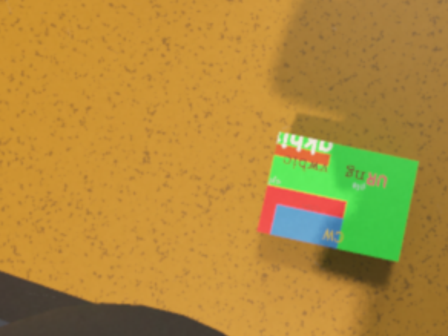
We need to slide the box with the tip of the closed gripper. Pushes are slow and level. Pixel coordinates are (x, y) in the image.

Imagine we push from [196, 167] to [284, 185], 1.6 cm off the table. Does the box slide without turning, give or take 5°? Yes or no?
Yes
